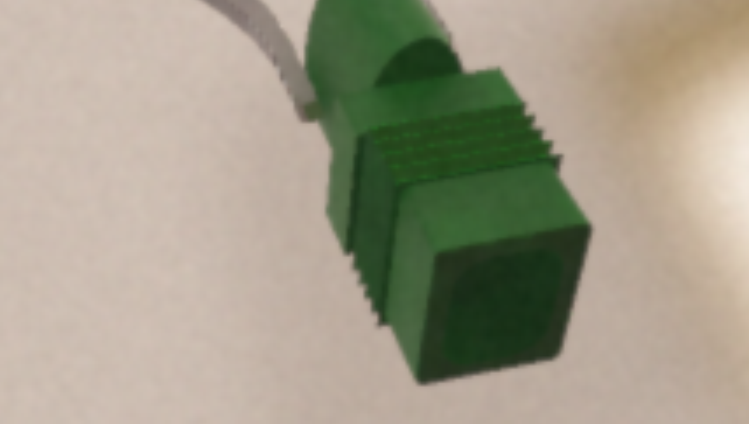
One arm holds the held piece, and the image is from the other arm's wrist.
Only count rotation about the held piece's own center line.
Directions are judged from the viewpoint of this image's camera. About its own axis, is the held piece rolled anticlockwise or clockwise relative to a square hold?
clockwise

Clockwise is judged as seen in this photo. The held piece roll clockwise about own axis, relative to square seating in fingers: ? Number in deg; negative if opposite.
16

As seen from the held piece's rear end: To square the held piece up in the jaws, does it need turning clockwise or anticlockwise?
clockwise
